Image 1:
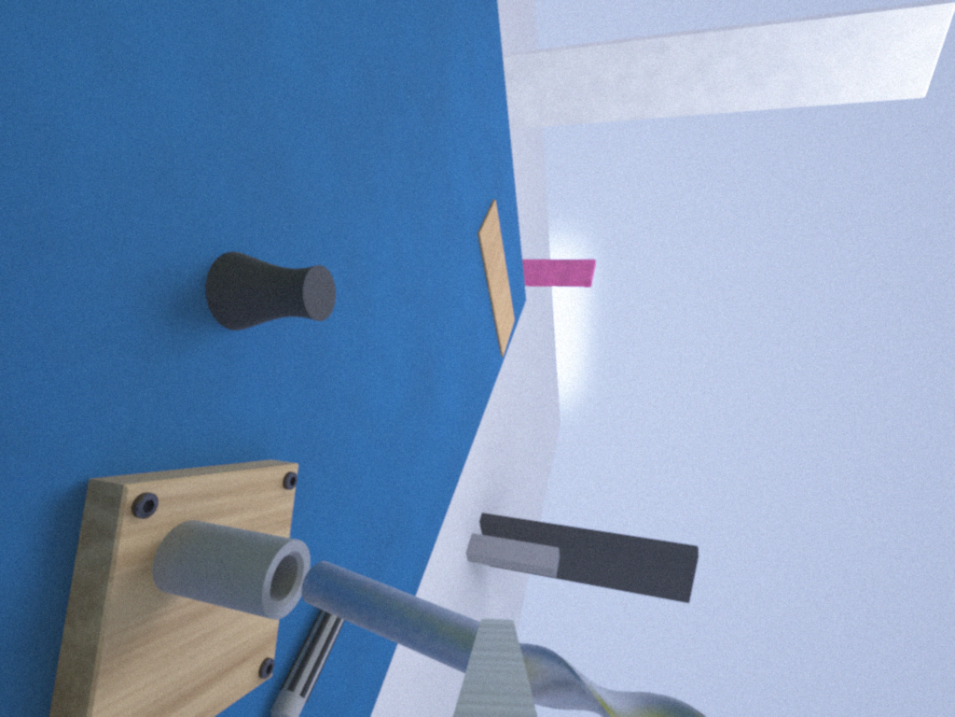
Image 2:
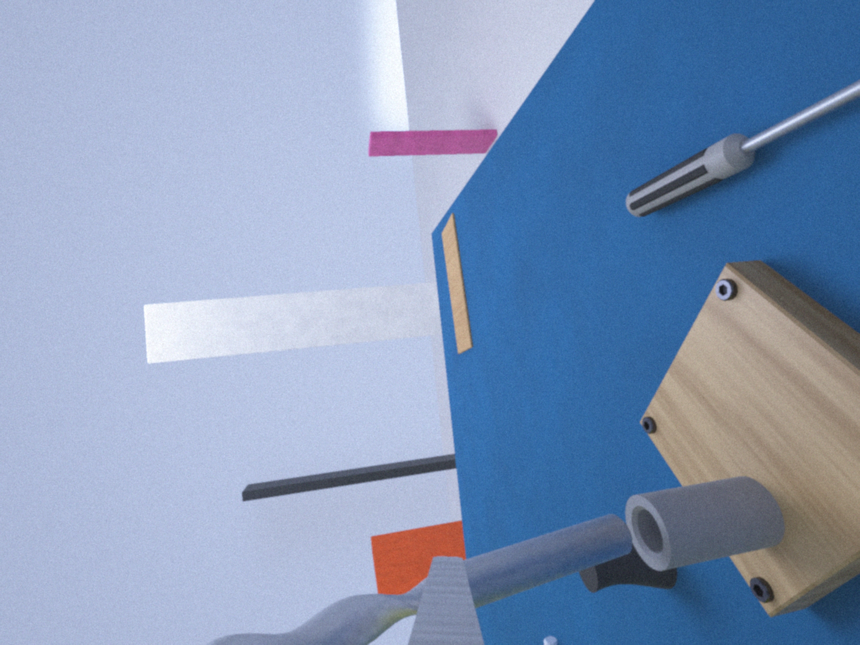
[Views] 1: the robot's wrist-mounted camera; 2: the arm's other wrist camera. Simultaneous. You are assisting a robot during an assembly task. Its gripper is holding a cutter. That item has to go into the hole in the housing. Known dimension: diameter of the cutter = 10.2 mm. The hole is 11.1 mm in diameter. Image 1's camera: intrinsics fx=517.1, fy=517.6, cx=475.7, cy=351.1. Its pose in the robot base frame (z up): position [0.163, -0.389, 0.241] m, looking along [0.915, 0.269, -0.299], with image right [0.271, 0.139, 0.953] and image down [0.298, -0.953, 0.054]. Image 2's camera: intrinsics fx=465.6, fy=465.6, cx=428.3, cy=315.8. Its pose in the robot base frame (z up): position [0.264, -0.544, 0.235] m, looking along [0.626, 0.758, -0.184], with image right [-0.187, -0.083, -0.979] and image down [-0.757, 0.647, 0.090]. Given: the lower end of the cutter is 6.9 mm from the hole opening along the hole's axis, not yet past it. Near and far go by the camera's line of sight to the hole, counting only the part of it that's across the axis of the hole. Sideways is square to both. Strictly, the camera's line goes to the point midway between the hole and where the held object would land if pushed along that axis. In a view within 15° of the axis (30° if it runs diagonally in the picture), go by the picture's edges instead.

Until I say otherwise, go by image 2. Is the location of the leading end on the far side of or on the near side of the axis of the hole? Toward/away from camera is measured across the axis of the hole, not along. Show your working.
Image 2: leading end at (620, 532), hole at (646, 531)
Image 1: leading end at (313, 580), hole at (287, 578)
Let g be the gap along the axis, d the offset away from image 2's camera, and s the offset downward in image 2
s ≈ -0.9 mm
In image 2 it looks 6.4 mm out along the axis: 0.87 g + 0.5 d = 6.4
In image 1 it looks -0.9 mm across the axis (down is positive): -1.0 d + 0.02 s = -0.9
Solving: g = 6.8 mm, d = 0.9 mm
Answer: far side

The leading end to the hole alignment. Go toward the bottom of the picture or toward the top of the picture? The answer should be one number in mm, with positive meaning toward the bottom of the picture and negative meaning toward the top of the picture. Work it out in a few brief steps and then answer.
Leading end at (620, 532), hole at (646, 531)
Gap along the axis ≈ 6.9 mm
Pushed straight in, it lands at (643, 528)
Its miss has a component of 3.9 px toward the top of the picture
Scale that way ≈ 4.23 px/mm
Offset = 3.9 / 4.23 = 0.9 mm
Answer: 0.9

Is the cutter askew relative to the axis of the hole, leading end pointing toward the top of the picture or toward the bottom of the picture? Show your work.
Leading end at (620, 532)
50 mm back along its center line: (451, 589)
If it were straight, that would be at (440, 567)
The difference has a component of 23.2 px toward the bottom of the picture
At about 4.73 px/mm, that's 23.2 / 4.73 = 4.9 mm
Its tail end leans asin(4.9 / 50) = 6° that way, so its leading end points toward the top of the picture
Answer: up

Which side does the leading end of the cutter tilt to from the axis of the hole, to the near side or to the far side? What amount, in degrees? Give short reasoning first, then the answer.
If it were straight, the cutter would be seen about 62° from end-on
It's seen about 55° from end-on
Its tail end leans 62 - 55 = 7° to the near side, so its leading end points to the far side
Answer: 7° to the far side
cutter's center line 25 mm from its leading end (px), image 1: (395, 614)
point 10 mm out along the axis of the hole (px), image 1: (321, 586)
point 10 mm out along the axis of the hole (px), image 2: (613, 538)
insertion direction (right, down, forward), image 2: [0.98, -0.09, 0.18]
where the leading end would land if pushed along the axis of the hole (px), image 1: (290, 575)

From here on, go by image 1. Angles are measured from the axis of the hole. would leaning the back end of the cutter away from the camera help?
yes

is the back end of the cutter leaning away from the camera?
no
